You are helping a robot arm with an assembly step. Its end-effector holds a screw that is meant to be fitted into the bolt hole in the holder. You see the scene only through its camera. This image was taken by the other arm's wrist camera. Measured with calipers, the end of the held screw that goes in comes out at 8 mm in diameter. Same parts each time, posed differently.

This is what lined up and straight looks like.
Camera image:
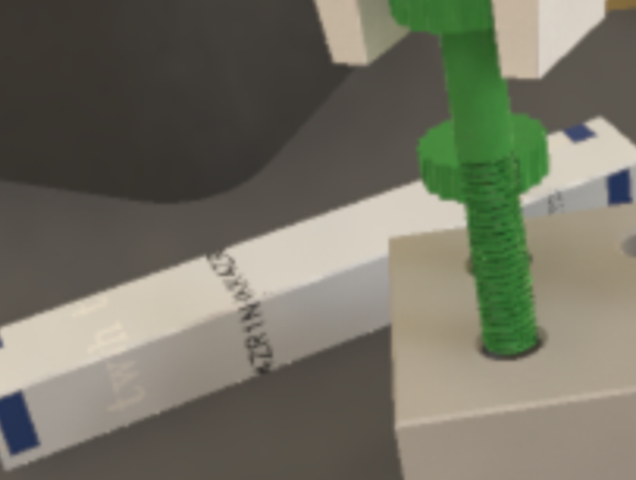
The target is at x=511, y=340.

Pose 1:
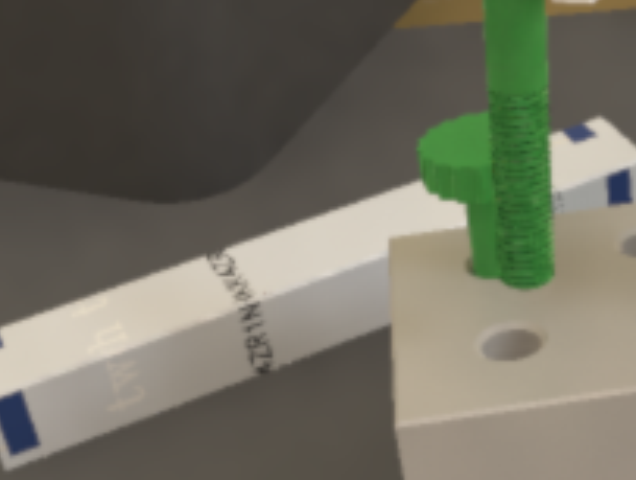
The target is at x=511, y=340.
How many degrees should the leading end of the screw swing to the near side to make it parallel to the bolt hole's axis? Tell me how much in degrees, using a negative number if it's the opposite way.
5

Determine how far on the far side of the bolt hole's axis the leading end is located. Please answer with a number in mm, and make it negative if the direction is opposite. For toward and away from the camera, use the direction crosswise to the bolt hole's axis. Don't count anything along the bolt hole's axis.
-1.9
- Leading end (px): x=526, y=274
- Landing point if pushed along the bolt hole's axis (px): x=535, y=344
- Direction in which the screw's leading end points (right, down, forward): [0.02, 0.85, 0.52]

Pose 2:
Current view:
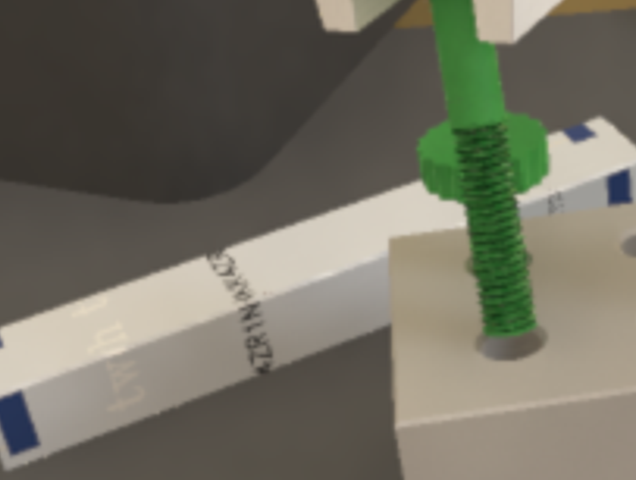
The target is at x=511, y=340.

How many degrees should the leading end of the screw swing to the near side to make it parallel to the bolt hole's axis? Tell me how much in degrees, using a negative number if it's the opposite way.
-16

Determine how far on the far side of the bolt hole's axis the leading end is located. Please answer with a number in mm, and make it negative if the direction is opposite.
0.3
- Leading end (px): x=510, y=329
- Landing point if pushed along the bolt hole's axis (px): x=511, y=339
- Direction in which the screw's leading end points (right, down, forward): [0.14, 0.97, 0.19]

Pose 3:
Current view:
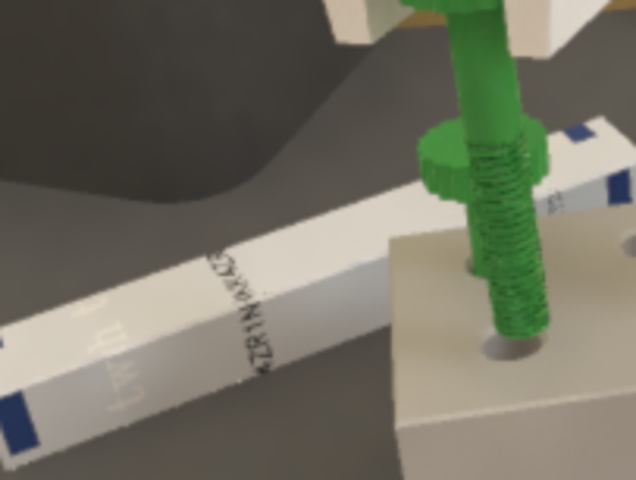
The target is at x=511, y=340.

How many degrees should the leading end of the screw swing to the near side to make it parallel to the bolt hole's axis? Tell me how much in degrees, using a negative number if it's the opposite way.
2

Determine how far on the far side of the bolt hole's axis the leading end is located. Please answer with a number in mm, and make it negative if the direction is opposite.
-4.3
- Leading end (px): x=522, y=324
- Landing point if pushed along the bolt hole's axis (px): x=526, y=355
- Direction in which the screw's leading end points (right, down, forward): [0.11, 0.87, 0.48]

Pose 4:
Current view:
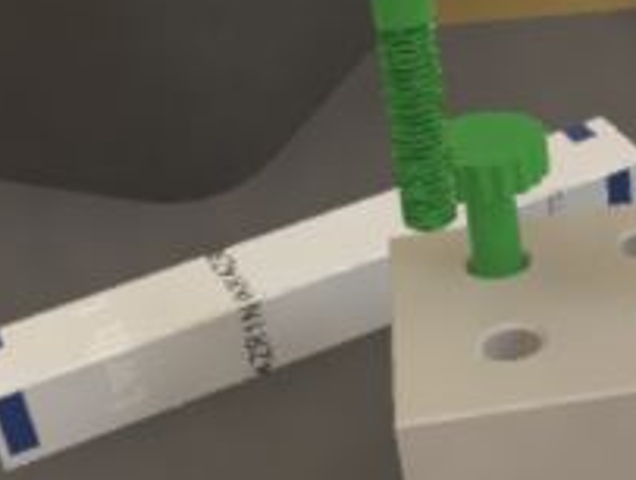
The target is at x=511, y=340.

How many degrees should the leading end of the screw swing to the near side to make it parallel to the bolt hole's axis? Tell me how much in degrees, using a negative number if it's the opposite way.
1

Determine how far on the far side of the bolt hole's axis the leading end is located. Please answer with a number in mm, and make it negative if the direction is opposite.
5.2
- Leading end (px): x=430, y=219
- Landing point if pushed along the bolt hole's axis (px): x=448, y=330
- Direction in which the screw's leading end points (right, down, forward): [0.08, 0.88, 0.46]

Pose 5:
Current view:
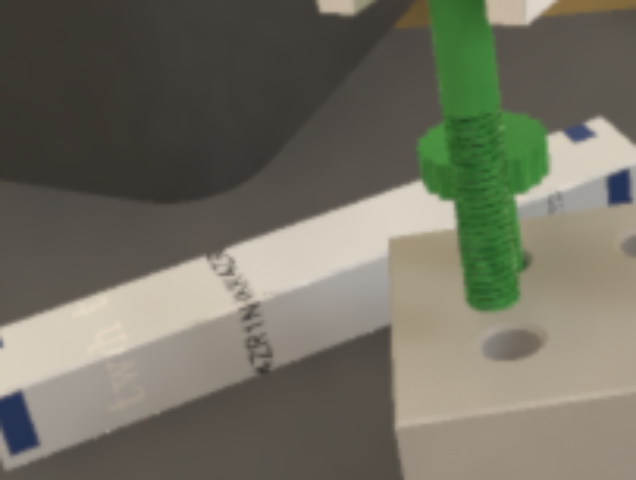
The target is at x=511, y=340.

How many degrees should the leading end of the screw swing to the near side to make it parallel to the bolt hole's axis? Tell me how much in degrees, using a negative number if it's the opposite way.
-1

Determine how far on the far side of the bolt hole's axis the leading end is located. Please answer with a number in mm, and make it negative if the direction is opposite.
1.9
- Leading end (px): x=493, y=299
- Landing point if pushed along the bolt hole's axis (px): x=498, y=335
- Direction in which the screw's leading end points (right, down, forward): [0.08, 0.89, 0.44]

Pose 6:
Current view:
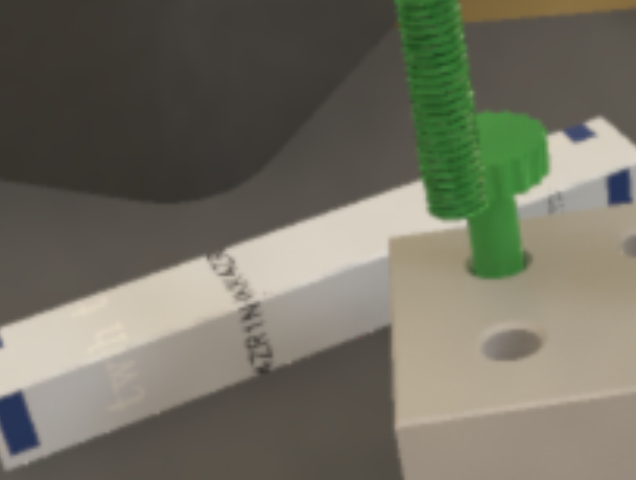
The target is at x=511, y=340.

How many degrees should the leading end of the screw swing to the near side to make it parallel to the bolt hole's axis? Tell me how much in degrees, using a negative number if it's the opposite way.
0

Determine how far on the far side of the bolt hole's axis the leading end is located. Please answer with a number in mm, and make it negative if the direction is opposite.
-8.1
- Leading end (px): x=457, y=207
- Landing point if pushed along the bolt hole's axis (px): x=482, y=376
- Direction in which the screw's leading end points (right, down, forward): [0.10, 0.89, 0.45]

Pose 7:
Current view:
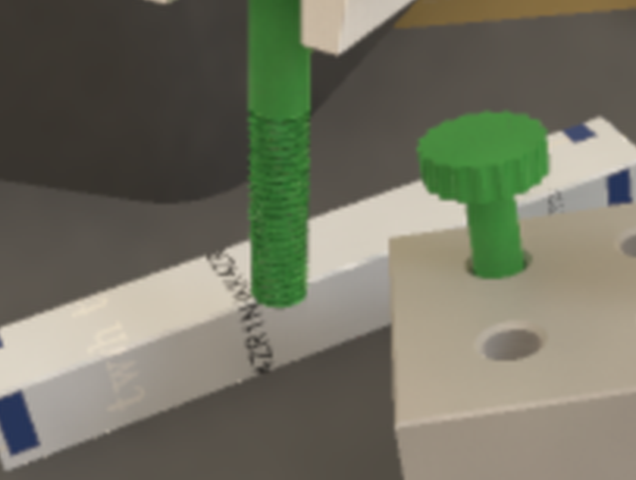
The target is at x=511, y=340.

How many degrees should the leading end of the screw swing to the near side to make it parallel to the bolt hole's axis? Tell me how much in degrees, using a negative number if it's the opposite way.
6
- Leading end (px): x=279, y=293
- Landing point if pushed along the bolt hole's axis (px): x=292, y=359
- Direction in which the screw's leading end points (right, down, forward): [-0.09, 0.85, 0.52]
